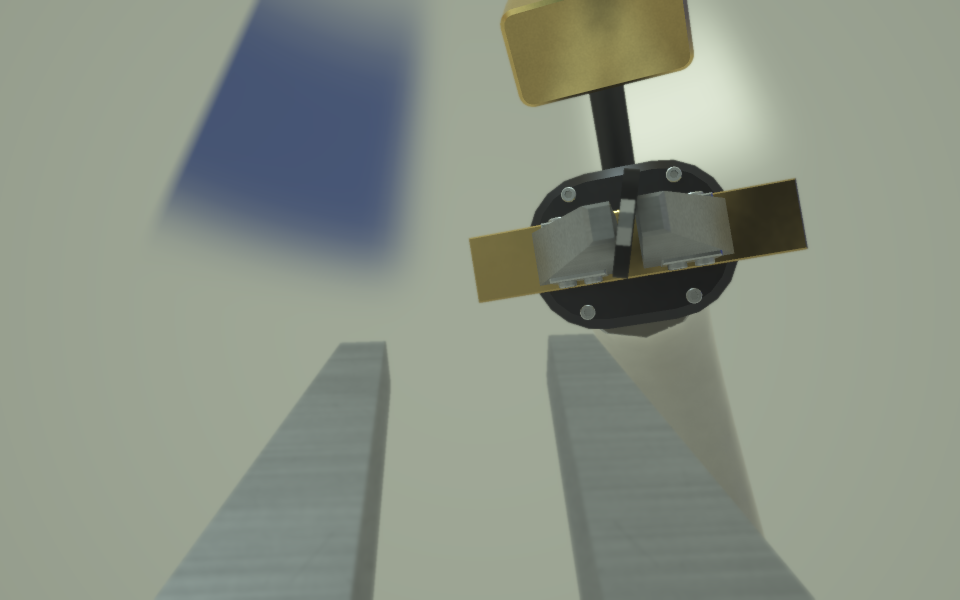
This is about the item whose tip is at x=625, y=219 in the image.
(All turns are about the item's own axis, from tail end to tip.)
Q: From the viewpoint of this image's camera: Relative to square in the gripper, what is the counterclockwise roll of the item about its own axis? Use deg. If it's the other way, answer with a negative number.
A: -15
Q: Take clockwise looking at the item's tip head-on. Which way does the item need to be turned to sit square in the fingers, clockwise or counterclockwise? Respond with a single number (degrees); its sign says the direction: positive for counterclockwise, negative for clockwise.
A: 15
